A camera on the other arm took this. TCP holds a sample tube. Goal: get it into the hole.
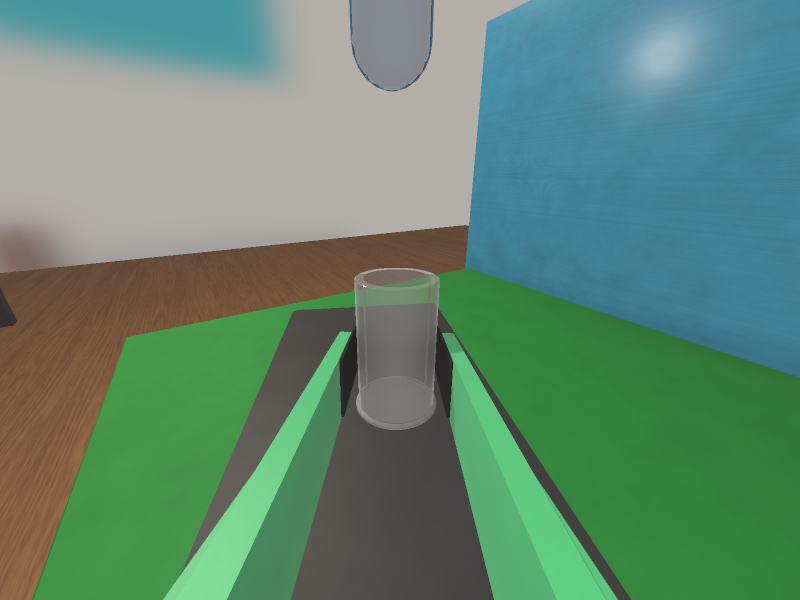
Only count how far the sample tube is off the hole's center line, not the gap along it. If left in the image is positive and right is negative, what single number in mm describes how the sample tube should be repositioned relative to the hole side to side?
-2 mm
